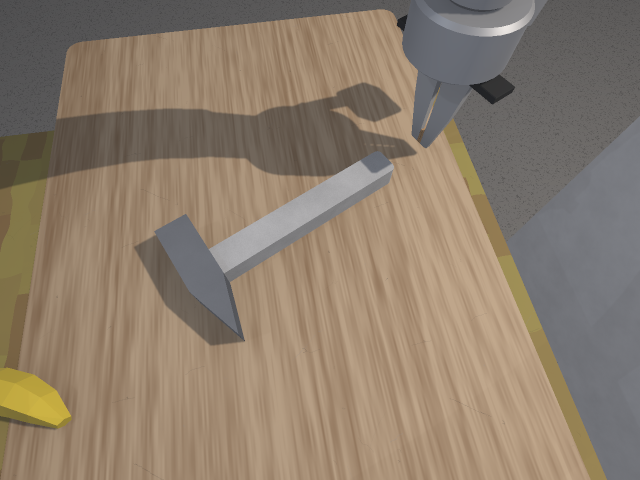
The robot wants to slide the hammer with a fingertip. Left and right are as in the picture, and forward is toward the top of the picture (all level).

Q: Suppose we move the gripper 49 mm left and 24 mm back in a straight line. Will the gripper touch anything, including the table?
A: Yes.
